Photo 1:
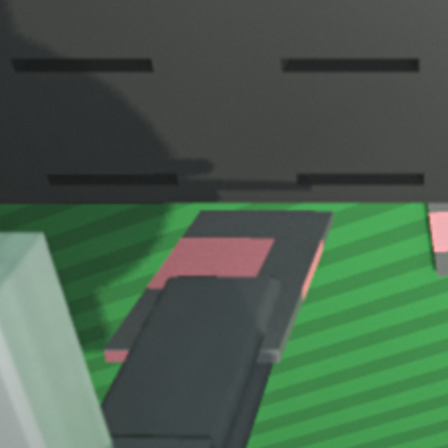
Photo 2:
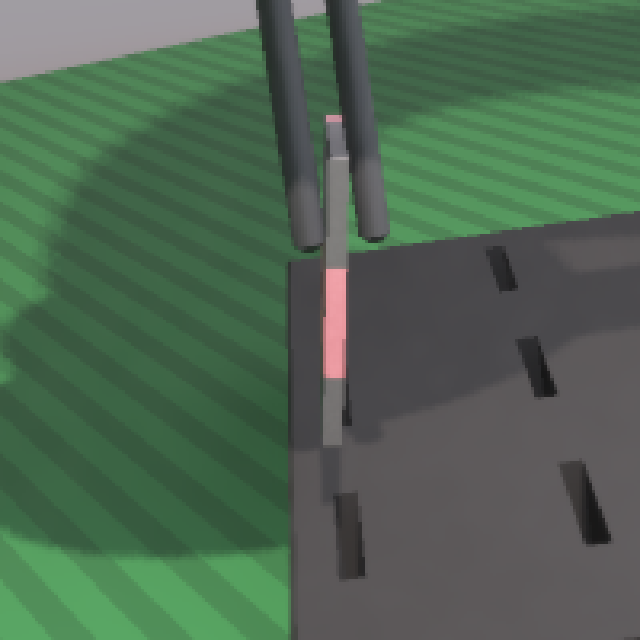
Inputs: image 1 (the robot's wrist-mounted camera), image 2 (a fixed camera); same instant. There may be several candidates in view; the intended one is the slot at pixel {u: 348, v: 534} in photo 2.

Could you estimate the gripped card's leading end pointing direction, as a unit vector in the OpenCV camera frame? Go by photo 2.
[-0.02, 0.95, 0.31]
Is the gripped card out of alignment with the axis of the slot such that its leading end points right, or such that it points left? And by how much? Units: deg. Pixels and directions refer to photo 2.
9 deg left
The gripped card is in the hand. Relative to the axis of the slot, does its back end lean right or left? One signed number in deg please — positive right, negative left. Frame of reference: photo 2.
9
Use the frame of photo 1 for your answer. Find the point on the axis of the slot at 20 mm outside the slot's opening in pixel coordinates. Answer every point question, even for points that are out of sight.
(339, 263)
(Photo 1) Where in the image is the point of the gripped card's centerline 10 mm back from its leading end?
(248, 251)
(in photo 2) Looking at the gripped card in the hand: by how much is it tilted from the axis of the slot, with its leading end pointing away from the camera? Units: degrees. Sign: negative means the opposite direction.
-1
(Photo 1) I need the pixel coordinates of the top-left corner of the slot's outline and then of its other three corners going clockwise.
(295, 173), (424, 173), (424, 185), (297, 185)
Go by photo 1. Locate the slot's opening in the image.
(360, 179)
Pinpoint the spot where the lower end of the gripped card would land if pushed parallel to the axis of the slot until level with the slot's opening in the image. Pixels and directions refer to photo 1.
(281, 181)
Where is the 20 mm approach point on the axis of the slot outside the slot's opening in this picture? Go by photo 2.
(322, 359)
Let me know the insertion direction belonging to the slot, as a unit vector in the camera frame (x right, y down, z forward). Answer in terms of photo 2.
[0.14, 0.94, 0.33]
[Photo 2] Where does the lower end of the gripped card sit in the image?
(330, 413)
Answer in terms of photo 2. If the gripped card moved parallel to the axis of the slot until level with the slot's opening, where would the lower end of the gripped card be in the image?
(340, 484)
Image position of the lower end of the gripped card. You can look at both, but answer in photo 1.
(267, 214)
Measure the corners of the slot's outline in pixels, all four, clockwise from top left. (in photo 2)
(333, 494), (357, 491), (365, 577), (338, 581)
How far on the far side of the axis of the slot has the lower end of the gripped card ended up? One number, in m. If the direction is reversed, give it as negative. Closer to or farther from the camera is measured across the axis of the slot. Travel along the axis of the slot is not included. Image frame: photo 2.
0.0154
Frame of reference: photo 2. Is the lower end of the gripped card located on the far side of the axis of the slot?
Yes
